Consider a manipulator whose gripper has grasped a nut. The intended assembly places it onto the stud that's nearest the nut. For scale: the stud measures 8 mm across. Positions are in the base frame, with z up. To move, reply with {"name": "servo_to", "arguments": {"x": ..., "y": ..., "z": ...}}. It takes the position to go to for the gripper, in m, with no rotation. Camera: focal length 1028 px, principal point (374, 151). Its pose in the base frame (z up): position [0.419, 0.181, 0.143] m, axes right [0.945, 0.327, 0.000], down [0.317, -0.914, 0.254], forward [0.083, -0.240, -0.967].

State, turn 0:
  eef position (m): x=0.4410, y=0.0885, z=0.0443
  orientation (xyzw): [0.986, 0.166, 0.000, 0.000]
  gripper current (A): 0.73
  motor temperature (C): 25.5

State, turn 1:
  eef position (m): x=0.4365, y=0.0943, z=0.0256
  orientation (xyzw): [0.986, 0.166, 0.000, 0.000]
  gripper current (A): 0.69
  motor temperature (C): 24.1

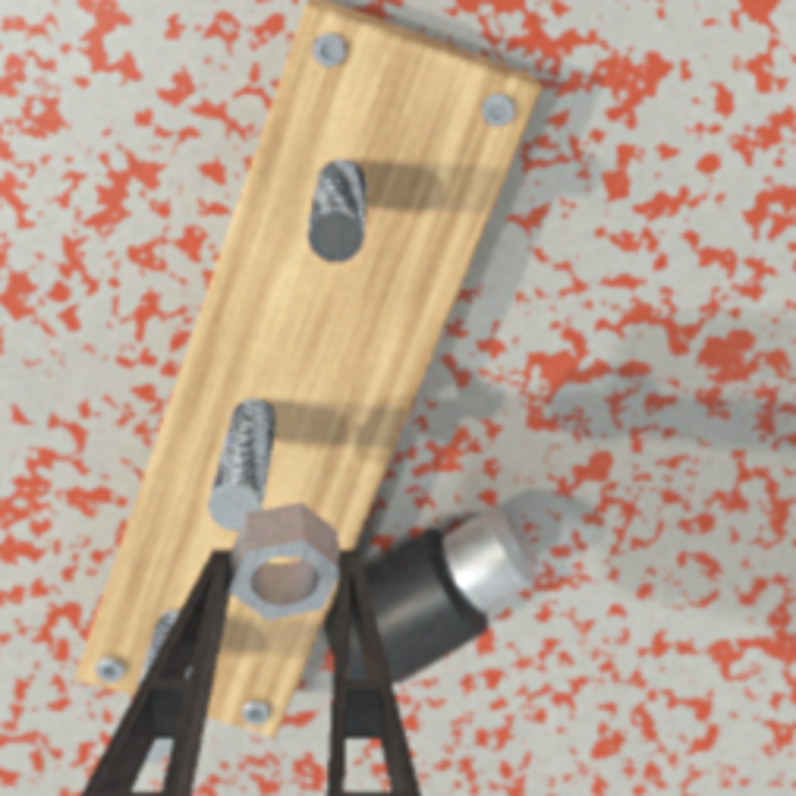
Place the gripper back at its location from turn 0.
{"name": "servo_to", "arguments": {"x": 0.4410, "y": 0.0885, "z": 0.0443}}
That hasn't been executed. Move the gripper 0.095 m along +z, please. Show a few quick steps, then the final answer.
Now at x=0.4365, y=0.0943, z=0.0256
Move by x=0.0000, y=0.0000, z=0.0950
x: 0.4365 + 0.0000 = 0.4365
y: 0.0943 + 0.0000 = 0.0943
z: 0.0256 + 0.0950 = 0.1206
So: {"name": "servo_to", "arguments": {"x": 0.4365, "y": 0.0943, "z": 0.1206}}
